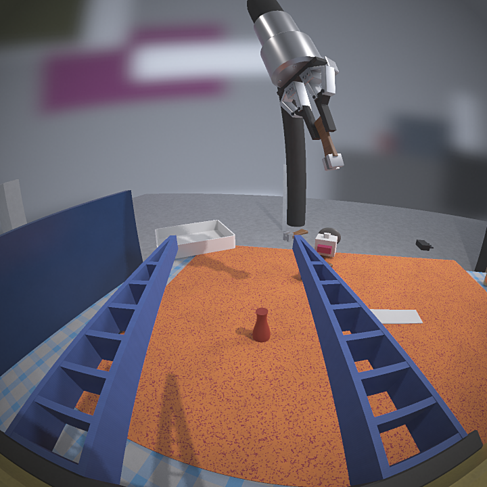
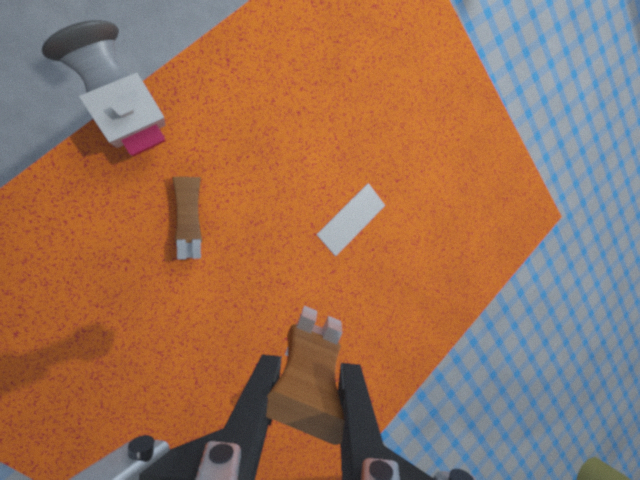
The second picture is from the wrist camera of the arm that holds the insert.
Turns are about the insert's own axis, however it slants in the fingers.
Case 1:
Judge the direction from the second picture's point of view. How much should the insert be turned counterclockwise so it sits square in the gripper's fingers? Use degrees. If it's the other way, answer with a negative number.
+17
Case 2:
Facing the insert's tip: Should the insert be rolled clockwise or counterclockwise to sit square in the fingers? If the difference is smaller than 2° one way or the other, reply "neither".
clockwise
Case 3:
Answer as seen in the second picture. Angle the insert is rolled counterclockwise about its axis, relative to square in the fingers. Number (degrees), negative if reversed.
-17
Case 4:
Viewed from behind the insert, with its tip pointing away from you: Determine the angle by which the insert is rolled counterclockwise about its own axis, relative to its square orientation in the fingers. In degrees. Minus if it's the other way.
-17
